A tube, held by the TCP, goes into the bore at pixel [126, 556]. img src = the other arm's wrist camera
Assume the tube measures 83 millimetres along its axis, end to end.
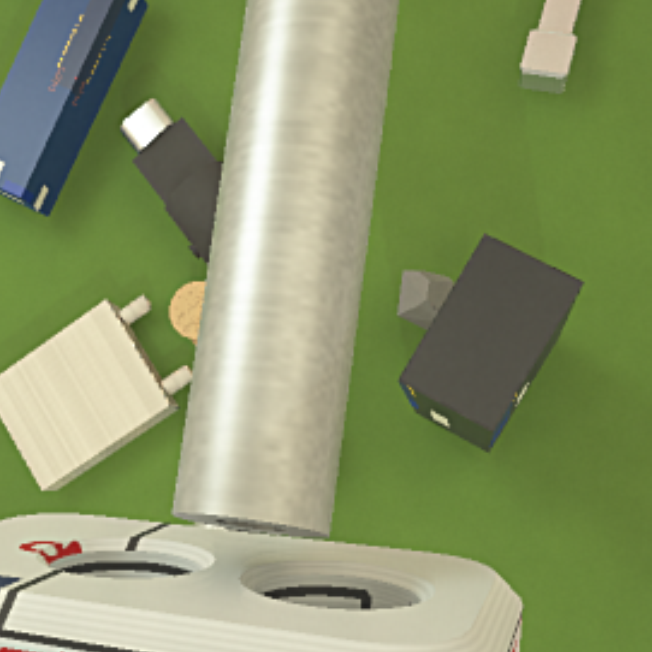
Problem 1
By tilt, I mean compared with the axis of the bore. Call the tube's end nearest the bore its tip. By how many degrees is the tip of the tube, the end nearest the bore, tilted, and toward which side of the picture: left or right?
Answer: 6.6° to the left

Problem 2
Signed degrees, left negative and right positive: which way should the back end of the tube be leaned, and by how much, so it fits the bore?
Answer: -6.6°

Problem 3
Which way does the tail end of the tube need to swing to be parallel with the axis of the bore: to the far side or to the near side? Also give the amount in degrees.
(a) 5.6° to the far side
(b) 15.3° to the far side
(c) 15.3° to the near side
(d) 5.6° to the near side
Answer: c

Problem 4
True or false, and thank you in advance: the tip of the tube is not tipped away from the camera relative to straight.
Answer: True

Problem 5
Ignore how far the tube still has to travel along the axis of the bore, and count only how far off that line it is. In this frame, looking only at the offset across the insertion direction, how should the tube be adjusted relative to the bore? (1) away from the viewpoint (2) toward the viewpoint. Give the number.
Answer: 1

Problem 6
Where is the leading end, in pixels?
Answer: (250, 525)

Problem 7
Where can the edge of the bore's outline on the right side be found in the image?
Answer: (202, 558)

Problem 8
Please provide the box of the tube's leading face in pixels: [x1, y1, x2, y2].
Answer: [171, 512, 329, 537]

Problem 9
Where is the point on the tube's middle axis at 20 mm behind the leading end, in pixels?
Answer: (288, 245)

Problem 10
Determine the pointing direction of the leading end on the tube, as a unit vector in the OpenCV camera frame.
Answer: [-0.14, 0.98, -0.10]

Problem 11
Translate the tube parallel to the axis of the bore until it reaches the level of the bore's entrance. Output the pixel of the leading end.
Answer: (248, 573)

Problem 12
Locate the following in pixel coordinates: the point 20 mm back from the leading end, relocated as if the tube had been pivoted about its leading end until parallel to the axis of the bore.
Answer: (261, 226)
